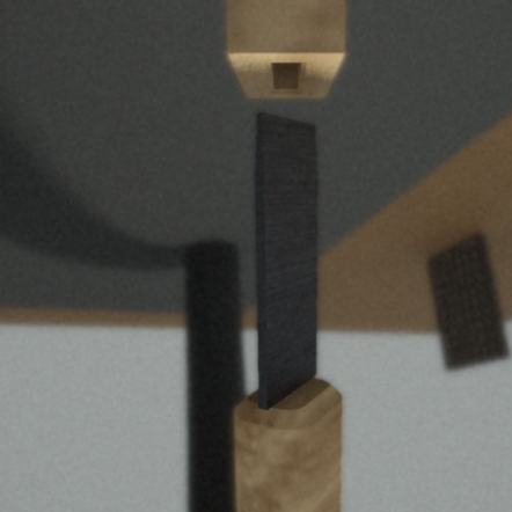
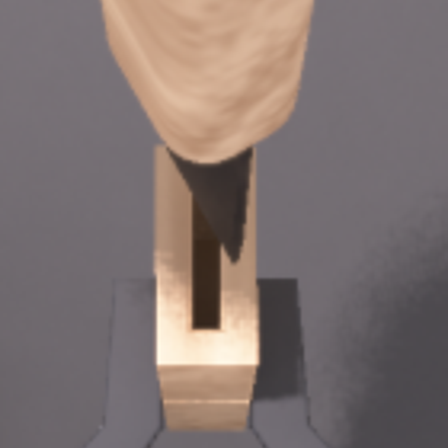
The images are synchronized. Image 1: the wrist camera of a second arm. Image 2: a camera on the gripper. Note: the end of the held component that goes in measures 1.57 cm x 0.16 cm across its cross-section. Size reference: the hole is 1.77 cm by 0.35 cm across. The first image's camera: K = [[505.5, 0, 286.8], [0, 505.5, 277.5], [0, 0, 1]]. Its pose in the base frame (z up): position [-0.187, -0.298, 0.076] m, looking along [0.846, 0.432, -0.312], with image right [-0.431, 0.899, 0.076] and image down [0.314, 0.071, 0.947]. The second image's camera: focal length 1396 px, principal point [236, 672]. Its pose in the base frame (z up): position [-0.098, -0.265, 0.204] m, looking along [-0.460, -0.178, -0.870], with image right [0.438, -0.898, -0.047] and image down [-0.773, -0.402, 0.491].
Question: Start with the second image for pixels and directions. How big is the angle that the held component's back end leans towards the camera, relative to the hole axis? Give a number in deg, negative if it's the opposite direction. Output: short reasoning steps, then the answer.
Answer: Tip at [202, 206]
50 mm back along its center line: [202, 19]
If it were straight, that would be at [202, 19]
The difference has a component of 0.0 px away from the camera
At about 12.17 px/mm, that's 0.0 / 12.17 = 0.0 mm
Its back end leans asin(0.0 / 50) = 0° that way
=> 0

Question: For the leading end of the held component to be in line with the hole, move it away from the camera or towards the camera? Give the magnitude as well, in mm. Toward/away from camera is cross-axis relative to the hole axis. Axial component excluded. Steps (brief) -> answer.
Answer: The second image: tip at [202, 206], hole at [206, 255]
The first image: tip at [288, 119], hole at [286, 80]
Let g be the gap along the axis, d the offset away from the second image's camera, and s the offset to the right in the second image
s ≈ -0.4 mm
In the second image it looks 5.6 mm out along the axis: 0.26 g + 0.96 d = 5.6
In the first image it looks 5.1 mm out along the axis: 0.98 g + 0.2 d = 5.1
Solving: g = 4.2 mm, d = 4.7 mm
=> towards, 4.7 mm

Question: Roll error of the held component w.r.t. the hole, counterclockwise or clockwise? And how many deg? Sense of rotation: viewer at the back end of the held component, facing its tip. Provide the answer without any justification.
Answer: counterclockwise, 30°
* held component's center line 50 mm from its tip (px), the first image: [290, 448]
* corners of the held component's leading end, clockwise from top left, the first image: [256, 112], [261, 111], [316, 124], [311, 125]
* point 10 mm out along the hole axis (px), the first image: [286, 159]
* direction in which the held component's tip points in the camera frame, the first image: [0.00, -0.99, -0.17]
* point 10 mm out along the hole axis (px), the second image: [206, 231]
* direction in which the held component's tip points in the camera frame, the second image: [-0.02, -0.02, 1.00]
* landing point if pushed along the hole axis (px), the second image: [203, 217]
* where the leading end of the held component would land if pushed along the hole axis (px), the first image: [288, 87]
